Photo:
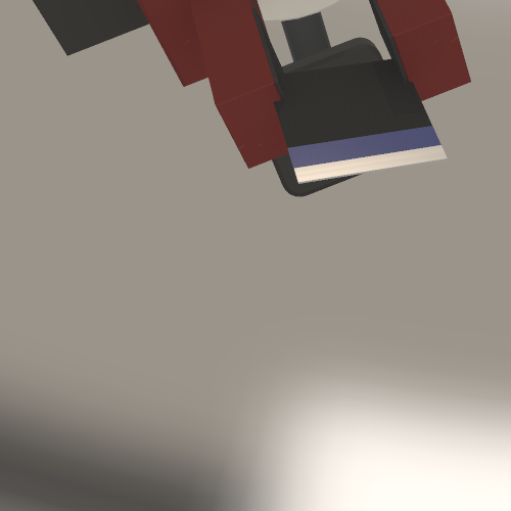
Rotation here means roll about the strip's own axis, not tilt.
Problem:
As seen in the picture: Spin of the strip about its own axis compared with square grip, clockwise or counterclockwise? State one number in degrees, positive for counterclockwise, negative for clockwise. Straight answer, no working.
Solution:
-17
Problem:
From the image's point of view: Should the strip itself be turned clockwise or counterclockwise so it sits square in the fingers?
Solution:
counterclockwise
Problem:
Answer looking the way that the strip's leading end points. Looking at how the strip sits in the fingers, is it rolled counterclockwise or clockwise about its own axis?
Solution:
counterclockwise
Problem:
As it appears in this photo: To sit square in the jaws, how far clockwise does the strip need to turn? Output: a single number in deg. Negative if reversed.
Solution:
-17
